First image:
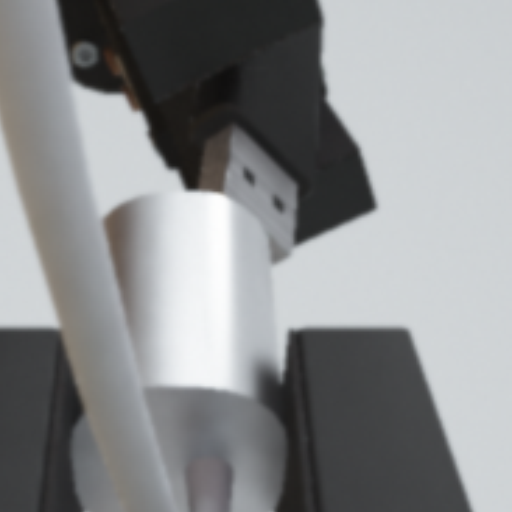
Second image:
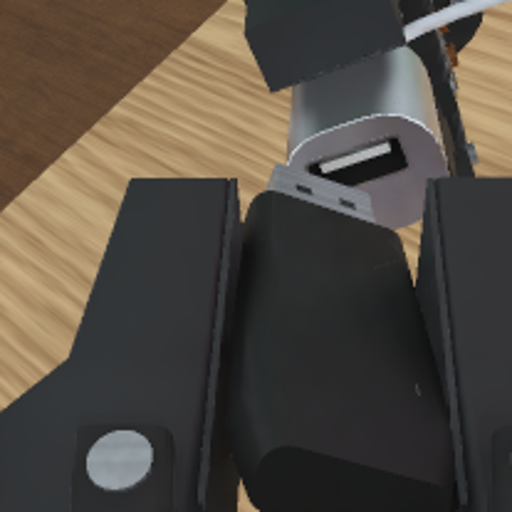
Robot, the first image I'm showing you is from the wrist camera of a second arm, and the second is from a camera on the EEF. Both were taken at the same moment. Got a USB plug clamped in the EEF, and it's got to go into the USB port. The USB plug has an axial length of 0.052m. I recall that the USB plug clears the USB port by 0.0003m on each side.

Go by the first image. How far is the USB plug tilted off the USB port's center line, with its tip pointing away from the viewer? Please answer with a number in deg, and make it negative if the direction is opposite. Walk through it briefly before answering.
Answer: Tip at (244, 235)
30 mm back along its center line: (262, 68)
If it were straight, that would be at (235, 89)
The difference has a component of 20.6 px toward the viewer
At about 6.9 px/mm, that's 20.6 / 6.9 = 3.0 mm
Its tail end leans asin(3.0 / 30) = 6° that way, so its tip points away from the viewer
Answer: 6
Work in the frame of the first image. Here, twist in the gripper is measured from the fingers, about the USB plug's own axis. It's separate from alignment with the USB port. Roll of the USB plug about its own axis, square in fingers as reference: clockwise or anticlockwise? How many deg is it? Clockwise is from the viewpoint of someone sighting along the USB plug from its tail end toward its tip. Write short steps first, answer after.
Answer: Across its tip, its midline runs from (229, 243) to (260, 226)
Square in the fingers, that would run from (225, 238) to (263, 231)
So it's rolled about 21° clockwise
Answer: 21° clockwise
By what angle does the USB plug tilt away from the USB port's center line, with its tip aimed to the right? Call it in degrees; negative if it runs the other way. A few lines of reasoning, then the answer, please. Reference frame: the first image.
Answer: Tip at (244, 235)
30 mm back along its center line: (262, 68)
If it were straight, that would be at (235, 89)
The difference has a component of 28.1 px to the right
At about 7.73 px/mm, that's 28.1 / 7.73 = 3.6 mm
Its tail end leans asin(3.6 / 30) = 7° that way, so its tip points to the left
Answer: -7
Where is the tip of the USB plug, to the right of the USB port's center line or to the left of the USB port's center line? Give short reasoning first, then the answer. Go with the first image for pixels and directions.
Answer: Tip at (244, 235), USB port at (204, 280)
Gap along the axis ≈ 11.9 mm
Pushed straight in, it lands at (249, 307)
Its miss has a component of 44.1 px to the right
Scale that way ≈ 9.72 px/mm
Offset = 44.1 / 9.72 = 4.5 mm
Answer: right
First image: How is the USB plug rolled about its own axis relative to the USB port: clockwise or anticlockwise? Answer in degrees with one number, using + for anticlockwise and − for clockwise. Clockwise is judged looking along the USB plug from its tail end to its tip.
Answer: -43
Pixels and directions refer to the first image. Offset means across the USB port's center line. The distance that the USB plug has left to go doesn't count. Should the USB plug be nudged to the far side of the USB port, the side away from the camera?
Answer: No
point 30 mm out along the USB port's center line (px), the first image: (200, 114)
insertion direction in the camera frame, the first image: [0.00, 0.76, -0.65]
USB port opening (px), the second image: (357, 166)
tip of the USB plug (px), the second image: (316, 193)
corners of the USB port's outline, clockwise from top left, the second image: (306, 165), (396, 135), (409, 167), (320, 196)
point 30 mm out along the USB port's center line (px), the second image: (364, 309)
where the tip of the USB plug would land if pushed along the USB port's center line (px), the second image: (317, 145)
